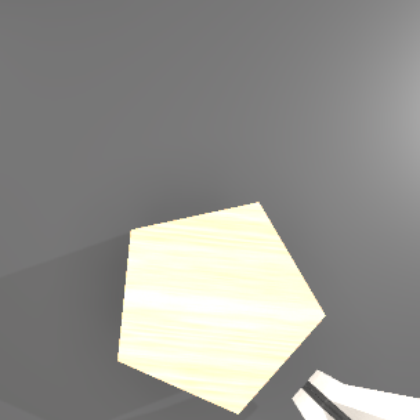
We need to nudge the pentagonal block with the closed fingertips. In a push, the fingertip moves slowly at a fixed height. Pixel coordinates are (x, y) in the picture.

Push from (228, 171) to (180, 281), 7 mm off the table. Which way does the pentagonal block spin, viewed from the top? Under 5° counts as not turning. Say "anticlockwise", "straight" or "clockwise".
anticlockwise
